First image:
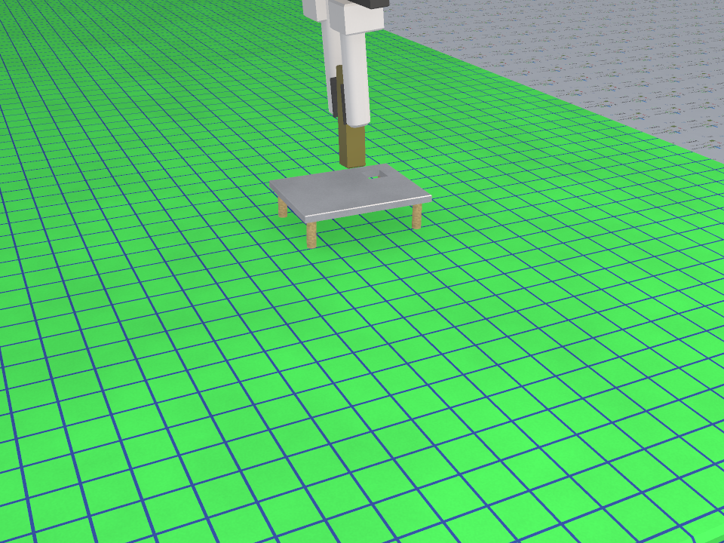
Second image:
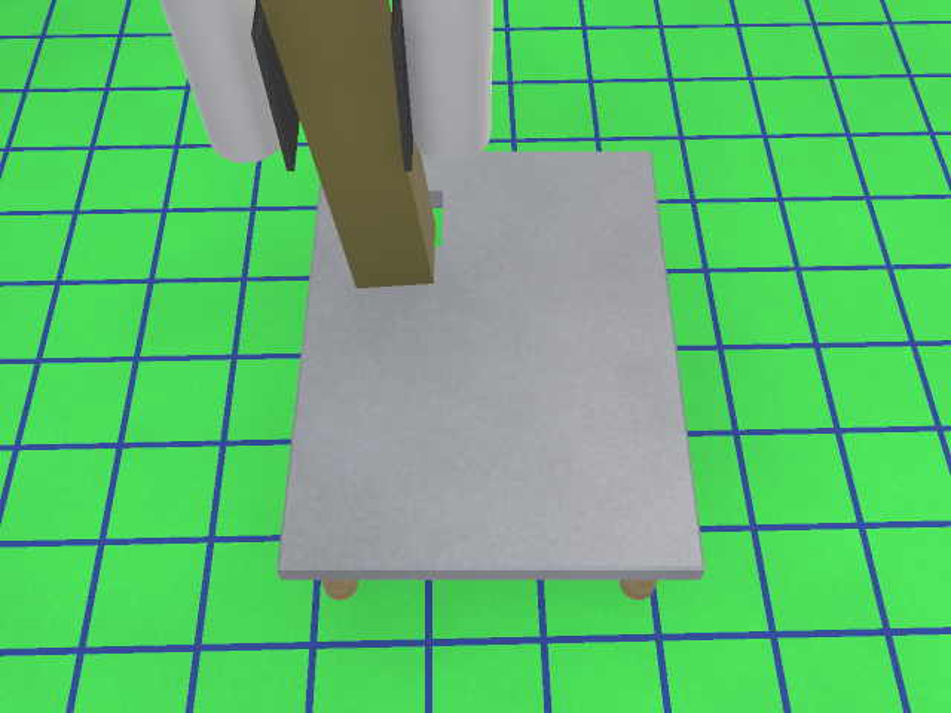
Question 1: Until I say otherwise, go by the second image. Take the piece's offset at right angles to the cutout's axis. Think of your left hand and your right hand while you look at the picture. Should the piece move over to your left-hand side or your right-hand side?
It should move over to the right-hand side.
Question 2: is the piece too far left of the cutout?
yes
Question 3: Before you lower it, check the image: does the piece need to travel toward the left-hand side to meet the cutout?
No
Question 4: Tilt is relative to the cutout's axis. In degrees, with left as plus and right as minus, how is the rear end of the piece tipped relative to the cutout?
+6°
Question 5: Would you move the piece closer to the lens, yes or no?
No
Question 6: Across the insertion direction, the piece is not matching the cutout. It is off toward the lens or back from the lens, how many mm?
Toward the lens, 13.4 mm.
